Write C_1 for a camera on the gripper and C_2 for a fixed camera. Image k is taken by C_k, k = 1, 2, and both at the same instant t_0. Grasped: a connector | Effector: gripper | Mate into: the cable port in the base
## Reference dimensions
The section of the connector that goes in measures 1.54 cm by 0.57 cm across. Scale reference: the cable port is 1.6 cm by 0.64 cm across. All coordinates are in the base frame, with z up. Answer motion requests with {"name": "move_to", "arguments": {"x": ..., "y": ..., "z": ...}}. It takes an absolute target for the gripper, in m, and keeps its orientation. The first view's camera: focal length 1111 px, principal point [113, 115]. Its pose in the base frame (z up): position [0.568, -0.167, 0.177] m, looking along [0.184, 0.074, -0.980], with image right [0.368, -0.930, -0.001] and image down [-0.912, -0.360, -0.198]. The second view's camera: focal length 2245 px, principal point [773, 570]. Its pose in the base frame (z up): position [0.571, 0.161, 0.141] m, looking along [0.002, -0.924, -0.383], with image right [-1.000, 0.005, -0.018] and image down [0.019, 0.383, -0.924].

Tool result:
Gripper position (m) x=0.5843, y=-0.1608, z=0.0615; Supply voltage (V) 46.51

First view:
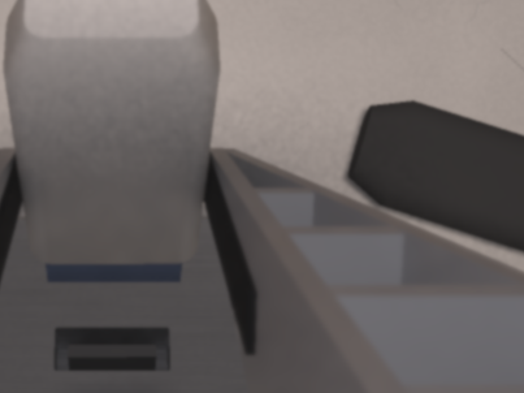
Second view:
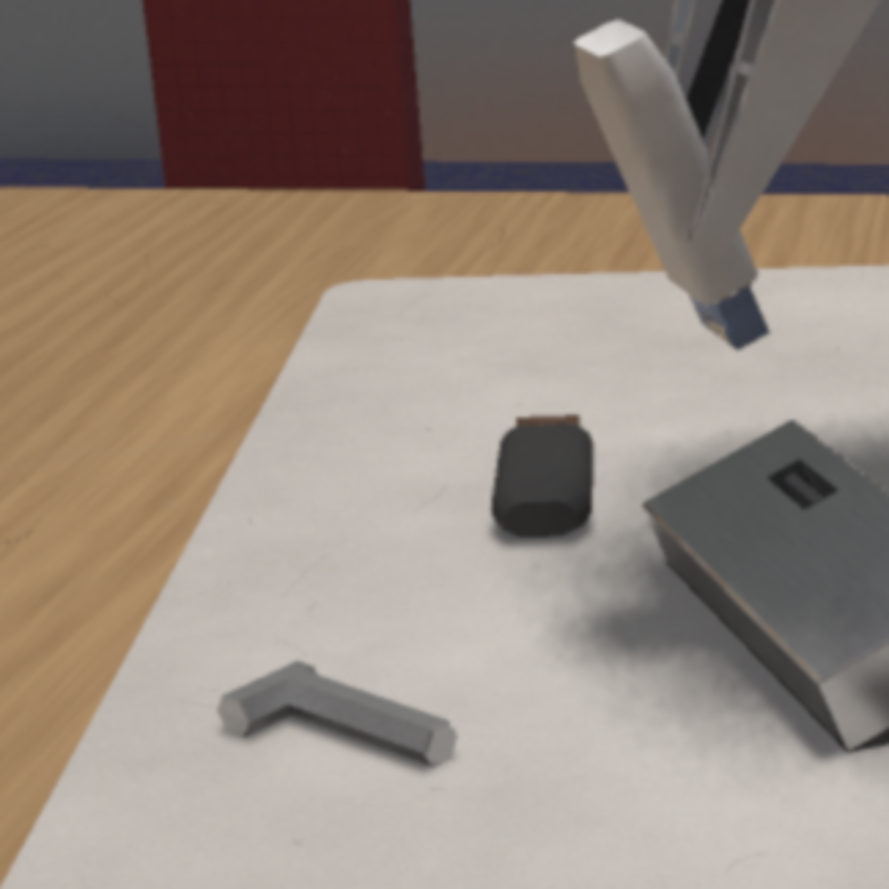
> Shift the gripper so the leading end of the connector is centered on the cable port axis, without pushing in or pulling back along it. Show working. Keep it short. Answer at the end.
Now at x=0.5843, y=-0.1608, z=0.0615
Move by x=0.0000, y=0.0003, z=-0.0001
x: 0.5843 + 0.0000 = 0.5843
y: -0.1608 + 0.0003 = -0.1605
z: 0.0615 - 0.0001 = 0.0614
So: {"name": "move_to", "arguments": {"x": 0.5843, "y": -0.1605, "z": 0.0614}}

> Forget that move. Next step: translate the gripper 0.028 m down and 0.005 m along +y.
{"name": "move_to", "arguments": {"x": 0.5843, "y": -0.1558, "z": 0.0335}}
